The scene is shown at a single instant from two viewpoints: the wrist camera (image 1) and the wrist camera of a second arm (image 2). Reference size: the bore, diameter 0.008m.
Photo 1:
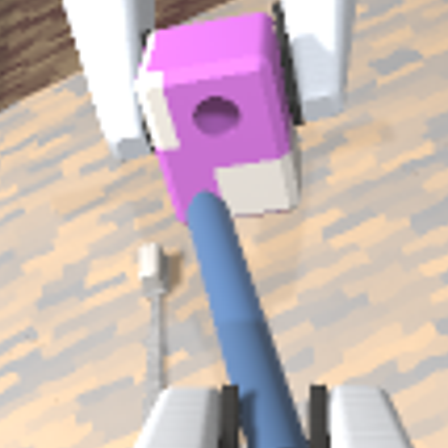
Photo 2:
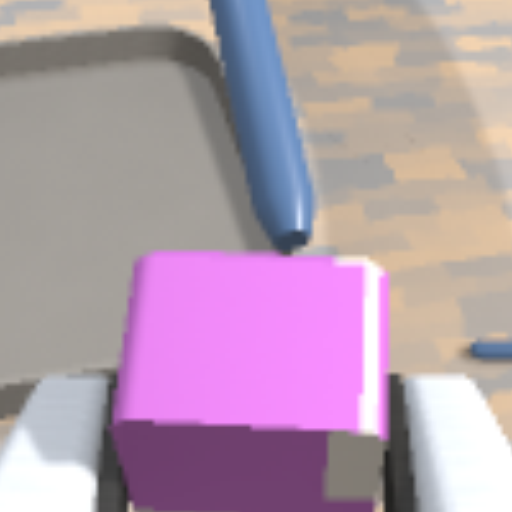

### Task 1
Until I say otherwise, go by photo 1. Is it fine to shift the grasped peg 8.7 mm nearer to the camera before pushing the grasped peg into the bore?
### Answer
Not yet. Tilt the grasped peg's rear end 11 deg to the left and 10 deg further from the camera, pivoting on its tip. Then make that move, and slide it straight in.
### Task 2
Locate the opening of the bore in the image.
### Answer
[217, 117]
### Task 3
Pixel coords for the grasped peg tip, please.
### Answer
[204, 202]
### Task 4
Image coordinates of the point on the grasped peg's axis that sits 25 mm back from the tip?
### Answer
[228, 284]
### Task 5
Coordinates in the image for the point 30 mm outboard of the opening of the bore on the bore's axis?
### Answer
[202, 227]
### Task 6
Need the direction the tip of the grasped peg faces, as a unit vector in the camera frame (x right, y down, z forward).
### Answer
[-0.19, -0.59, 0.79]
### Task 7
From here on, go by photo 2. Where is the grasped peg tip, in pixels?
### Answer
[291, 240]
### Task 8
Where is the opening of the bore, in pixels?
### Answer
[252, 297]
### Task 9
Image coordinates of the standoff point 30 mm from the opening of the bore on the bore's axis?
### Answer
[271, 66]
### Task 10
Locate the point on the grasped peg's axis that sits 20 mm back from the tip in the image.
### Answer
[258, 91]
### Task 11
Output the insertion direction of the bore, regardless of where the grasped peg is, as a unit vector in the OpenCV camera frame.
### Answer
[-0.07, 0.87, -0.49]
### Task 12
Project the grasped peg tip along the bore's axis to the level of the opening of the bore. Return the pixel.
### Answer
[285, 342]
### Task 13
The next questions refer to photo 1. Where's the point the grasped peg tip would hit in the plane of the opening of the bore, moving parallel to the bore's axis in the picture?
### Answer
[209, 159]
